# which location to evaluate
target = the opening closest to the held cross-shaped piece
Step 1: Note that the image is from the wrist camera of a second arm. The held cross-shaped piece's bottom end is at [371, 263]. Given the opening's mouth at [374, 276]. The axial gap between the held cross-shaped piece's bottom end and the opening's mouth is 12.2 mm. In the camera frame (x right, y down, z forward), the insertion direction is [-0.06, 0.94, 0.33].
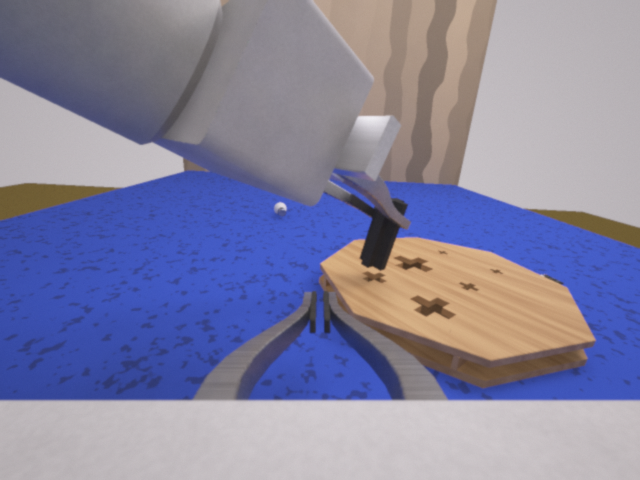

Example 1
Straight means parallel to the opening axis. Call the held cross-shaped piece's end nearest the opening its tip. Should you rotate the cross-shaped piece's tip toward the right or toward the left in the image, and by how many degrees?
Toward the right, 10°
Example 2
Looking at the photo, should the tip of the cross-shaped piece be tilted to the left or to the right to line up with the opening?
To the right.
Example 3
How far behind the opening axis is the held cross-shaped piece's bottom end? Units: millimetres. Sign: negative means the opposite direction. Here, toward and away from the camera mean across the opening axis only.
-3.7
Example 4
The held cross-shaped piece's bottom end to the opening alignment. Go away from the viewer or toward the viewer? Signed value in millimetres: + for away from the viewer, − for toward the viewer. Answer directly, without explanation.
3.7
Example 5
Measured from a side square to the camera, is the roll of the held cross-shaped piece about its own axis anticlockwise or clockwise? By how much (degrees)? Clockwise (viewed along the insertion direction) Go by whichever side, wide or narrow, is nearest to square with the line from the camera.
clockwise, 29°
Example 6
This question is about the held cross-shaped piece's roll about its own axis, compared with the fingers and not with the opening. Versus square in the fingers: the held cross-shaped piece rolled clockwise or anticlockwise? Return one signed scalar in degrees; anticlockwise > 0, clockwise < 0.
7
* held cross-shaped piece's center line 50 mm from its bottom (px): [393, 200]
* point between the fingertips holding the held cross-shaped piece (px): [391, 220]
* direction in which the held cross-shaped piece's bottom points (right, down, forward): [-0.24, 0.91, 0.35]
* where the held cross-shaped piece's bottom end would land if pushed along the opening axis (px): [370, 278]
